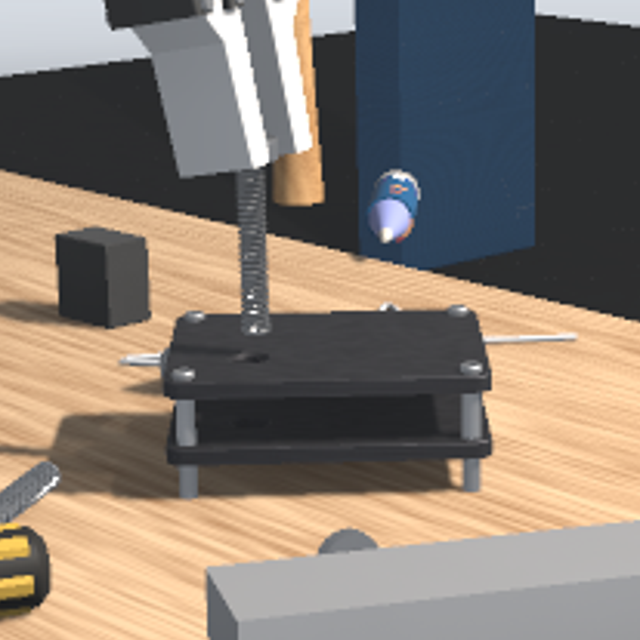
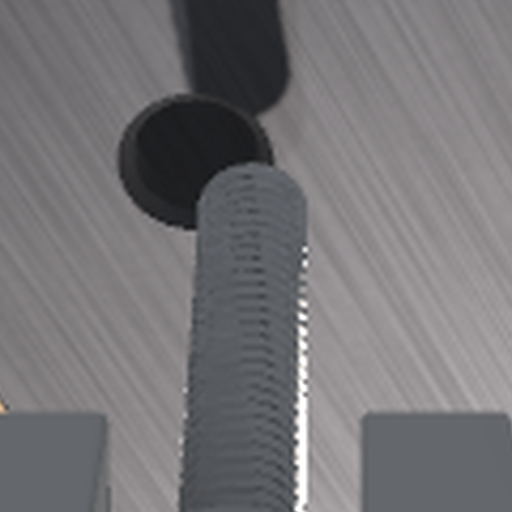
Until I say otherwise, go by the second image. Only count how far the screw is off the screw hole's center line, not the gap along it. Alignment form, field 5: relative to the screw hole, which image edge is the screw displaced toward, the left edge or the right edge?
Right edge
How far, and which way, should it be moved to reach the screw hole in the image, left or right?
4 mm left
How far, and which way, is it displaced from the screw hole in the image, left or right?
4 mm right
